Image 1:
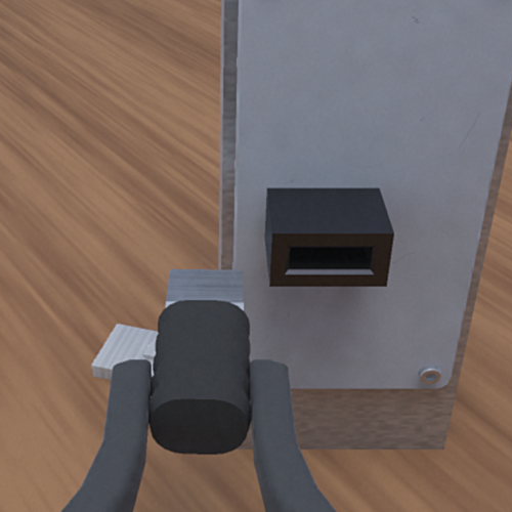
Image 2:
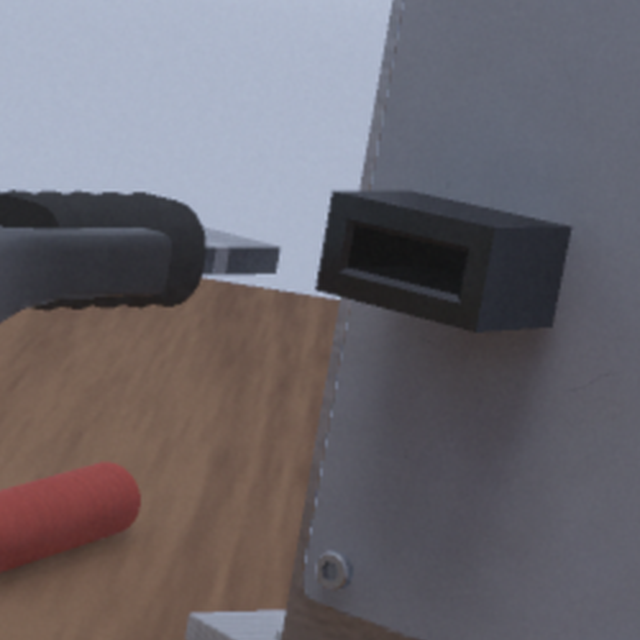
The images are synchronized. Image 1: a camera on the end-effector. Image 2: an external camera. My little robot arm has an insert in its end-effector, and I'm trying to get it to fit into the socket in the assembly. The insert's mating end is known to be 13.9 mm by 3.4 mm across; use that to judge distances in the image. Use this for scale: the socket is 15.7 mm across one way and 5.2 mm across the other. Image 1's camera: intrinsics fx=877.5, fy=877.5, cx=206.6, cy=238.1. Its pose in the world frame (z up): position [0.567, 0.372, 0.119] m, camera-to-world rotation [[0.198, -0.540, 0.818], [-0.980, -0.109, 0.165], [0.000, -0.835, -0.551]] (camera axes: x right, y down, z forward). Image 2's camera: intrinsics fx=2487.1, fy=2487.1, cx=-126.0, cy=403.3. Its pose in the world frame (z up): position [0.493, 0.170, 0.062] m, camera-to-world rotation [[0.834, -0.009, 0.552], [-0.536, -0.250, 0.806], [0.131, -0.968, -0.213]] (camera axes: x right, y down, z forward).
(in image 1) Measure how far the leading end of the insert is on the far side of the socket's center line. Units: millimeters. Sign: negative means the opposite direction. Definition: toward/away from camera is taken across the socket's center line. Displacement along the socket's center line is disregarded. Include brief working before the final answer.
Image 1: leading end at [206, 276], socket at [330, 260]
Image 2: leading end at [236, 248], socket at [402, 260]
Let g be the gap along the axis, d the offset away from image 1's camera, and s the offset to the right in image 1
s ≈ -23.8 mm
In image 1 it looks -1.6 mm out along the axis: 0.58 g + 0.81 d + 0.1 s = -1.6
In image 2 it looks -2.0 mm across the axis (down is positive): 0.99 d + 0.11 s = -2.0
Solving: g = 0.5 mm, d = 0.6 mm
Answer: 0.6
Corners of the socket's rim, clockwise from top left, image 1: [290, 249], [373, 249], [370, 271], [288, 271]
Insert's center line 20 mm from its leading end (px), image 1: [202, 344]
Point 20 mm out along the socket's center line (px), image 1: [344, 327]
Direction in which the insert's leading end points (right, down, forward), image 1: [0.03, -0.55, 0.84]
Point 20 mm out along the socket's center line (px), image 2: [301, 263]
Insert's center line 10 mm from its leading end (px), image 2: [184, 249]
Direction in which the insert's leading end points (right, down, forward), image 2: [0.73, -0.05, 0.68]
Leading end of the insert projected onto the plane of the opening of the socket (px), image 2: [238, 248]
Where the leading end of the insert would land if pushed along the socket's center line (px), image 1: [206, 275]

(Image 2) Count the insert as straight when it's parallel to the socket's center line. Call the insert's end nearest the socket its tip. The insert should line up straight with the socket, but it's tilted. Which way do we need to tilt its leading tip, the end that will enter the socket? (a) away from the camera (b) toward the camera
a
